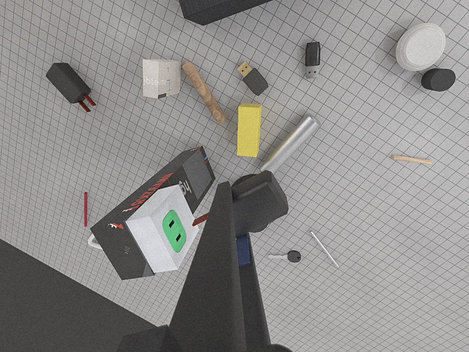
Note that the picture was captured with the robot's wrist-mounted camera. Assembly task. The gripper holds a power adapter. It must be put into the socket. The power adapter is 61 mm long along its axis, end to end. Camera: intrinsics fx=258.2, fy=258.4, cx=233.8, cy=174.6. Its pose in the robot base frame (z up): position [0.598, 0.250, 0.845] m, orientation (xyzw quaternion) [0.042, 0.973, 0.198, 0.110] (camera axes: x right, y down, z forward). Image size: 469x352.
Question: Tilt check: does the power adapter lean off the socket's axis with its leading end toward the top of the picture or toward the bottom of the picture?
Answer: down
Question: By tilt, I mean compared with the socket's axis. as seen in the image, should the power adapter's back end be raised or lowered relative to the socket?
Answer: it should be lowered.
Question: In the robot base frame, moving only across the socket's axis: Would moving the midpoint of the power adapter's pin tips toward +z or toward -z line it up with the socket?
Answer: -z
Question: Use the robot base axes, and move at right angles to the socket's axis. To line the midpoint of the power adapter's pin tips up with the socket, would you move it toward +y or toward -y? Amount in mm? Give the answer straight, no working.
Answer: +y, 3 mm
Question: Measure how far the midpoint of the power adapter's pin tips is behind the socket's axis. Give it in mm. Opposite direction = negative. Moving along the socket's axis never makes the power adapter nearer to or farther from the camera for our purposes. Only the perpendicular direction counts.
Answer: -12
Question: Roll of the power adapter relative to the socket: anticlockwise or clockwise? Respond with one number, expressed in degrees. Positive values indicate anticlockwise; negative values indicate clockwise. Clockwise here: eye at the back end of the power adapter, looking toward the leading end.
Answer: 1
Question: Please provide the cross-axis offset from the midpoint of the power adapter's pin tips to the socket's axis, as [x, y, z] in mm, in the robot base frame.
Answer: [-0.8, 3.5, -12.2]
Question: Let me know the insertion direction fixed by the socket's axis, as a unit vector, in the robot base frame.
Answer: [0.98, 0.22, 0.00]
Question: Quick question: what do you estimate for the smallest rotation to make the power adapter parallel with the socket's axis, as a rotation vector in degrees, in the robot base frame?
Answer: [-1, 6, -13]
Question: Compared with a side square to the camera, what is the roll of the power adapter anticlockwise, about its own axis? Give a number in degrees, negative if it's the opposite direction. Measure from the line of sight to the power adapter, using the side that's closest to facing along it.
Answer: 24
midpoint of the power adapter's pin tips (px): (198, 230)
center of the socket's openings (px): (175, 230)
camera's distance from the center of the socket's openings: 20.3 cm
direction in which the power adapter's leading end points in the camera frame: [-0.84, 0.47, 0.27]
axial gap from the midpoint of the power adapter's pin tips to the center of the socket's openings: 26 mm
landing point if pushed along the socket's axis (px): (166, 236)
